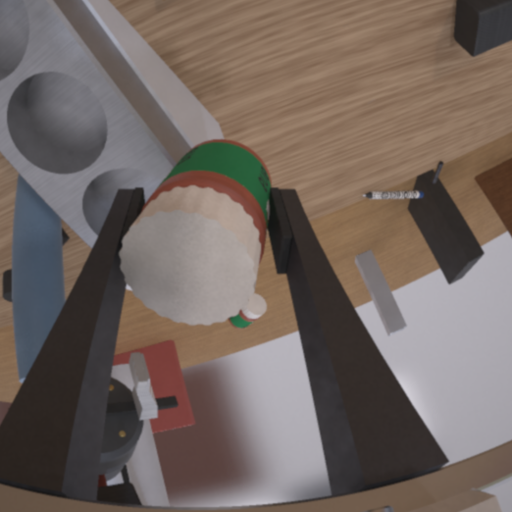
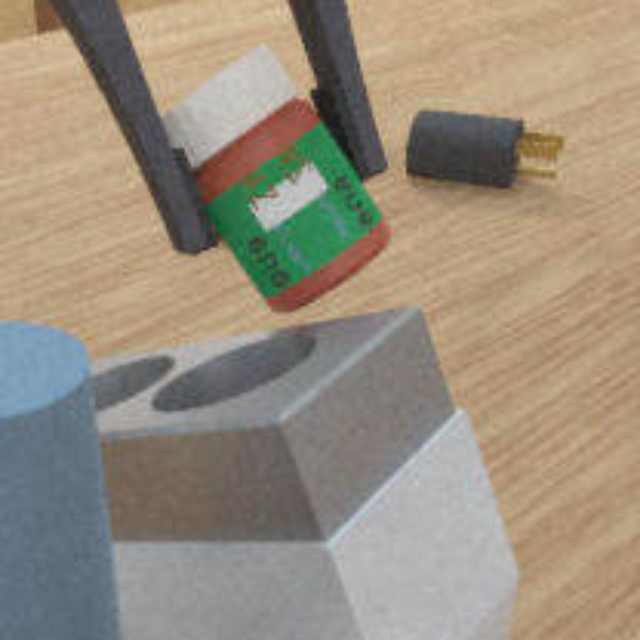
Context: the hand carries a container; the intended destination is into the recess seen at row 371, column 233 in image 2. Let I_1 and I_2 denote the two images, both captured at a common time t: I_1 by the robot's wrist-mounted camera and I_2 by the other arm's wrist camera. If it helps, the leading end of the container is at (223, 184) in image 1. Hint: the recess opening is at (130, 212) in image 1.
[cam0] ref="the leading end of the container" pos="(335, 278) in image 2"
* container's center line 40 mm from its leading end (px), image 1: (194, 252)
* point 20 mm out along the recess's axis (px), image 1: (120, 250)
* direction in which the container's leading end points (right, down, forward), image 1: [0.13, -0.37, 0.92]
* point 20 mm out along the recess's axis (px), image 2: (197, 278)
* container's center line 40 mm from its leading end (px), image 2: (230, 120)
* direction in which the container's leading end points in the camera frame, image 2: [0.57, 0.80, 0.17]
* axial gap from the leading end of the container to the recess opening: 5 mm
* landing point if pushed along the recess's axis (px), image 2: (343, 301)
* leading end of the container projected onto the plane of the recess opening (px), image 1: (222, 175)

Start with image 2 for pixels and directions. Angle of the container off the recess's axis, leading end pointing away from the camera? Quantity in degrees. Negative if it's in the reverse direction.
-5.2

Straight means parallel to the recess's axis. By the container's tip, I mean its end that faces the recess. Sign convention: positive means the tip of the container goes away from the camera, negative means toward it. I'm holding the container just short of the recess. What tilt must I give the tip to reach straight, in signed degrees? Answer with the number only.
5.2

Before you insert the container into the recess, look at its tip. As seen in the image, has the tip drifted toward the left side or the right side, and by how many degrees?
The right side, 13.8 degrees

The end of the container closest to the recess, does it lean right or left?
It leans right.

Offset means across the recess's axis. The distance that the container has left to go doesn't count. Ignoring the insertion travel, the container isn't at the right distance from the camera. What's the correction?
Bring it closer to the camera.

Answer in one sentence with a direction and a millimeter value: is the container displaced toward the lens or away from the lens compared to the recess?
It is displaced 24 mm away from the lens.

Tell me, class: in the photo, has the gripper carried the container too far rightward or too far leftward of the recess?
It has carried it too far rightward.

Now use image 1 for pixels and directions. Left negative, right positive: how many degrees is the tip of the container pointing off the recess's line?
13.0°

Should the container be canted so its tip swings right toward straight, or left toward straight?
Left

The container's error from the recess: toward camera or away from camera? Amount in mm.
Toward camera, 20 mm.

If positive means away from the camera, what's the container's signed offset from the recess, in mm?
-20 mm
